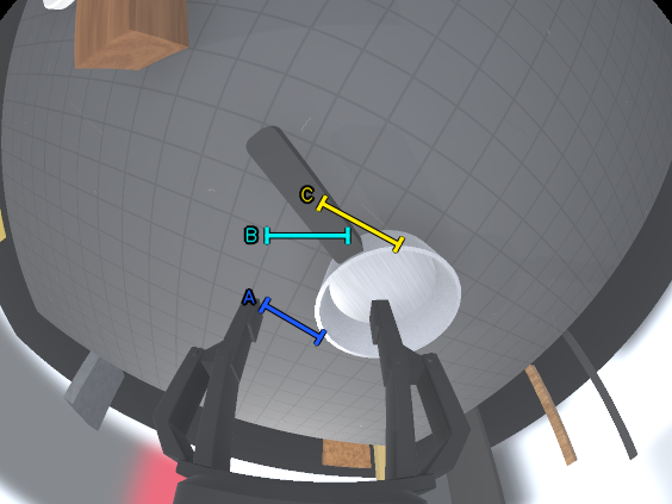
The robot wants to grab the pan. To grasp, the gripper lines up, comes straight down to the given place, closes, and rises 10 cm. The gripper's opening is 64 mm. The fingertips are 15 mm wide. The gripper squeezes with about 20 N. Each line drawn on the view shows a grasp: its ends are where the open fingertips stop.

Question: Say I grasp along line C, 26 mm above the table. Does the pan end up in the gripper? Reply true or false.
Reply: false
